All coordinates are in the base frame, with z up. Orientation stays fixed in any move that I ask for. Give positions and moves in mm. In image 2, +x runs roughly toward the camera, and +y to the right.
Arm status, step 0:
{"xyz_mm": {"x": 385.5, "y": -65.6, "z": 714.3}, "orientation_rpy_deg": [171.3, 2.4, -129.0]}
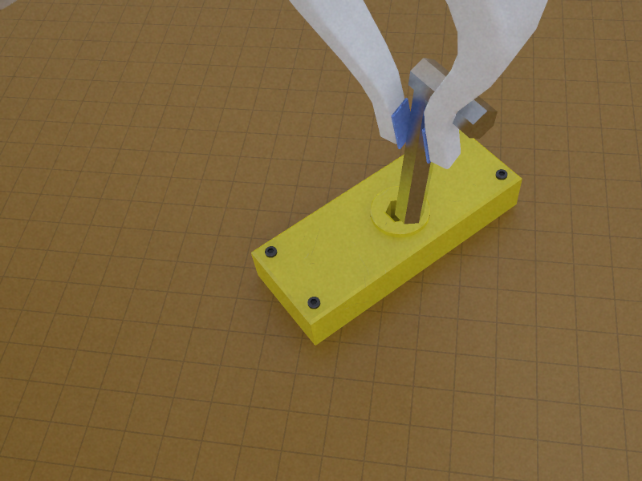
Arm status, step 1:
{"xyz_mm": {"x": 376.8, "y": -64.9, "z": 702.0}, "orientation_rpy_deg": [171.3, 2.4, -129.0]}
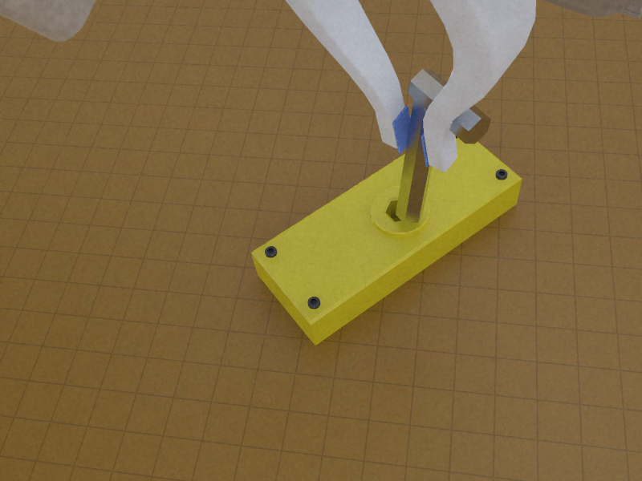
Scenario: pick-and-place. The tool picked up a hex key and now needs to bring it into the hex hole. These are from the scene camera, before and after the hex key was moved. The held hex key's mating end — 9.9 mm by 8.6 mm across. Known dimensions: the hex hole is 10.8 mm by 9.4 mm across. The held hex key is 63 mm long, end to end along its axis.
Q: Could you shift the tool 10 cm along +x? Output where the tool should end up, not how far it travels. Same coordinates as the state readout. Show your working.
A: Now at {"x": 376.8, "y": -64.9, "z": 702.0}
Move by {"x": 100.0, "y": 0.0, "z": 0.0}
x: 376.8 + 100.0 = 476.8
y: -64.9 + 0.0 = -64.9
z: 702.0 + 0.0 = 702.0
Answer: {"x": 476.8, "y": -64.9, "z": 702.0}

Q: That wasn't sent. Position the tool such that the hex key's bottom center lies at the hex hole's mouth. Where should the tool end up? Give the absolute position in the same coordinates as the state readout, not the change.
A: {"x": 372.3, "y": -67.8, "z": 699.8}
